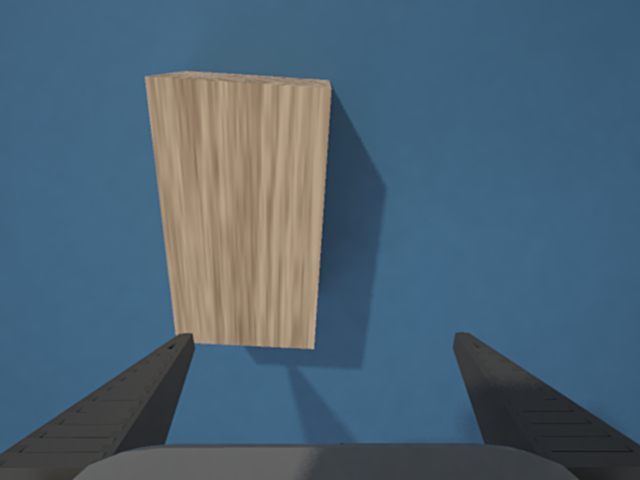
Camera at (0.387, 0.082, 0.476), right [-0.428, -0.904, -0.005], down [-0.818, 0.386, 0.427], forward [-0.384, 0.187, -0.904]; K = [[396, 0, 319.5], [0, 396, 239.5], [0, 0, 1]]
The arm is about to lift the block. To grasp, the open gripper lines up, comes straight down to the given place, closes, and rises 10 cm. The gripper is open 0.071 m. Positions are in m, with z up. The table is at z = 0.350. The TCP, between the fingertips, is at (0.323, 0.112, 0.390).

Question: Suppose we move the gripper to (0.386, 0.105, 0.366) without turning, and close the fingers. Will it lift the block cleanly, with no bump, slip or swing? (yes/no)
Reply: yes

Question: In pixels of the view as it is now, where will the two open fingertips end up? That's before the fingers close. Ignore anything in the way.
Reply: (111, 98) and (382, 96)

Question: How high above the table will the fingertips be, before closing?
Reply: 0.016 m
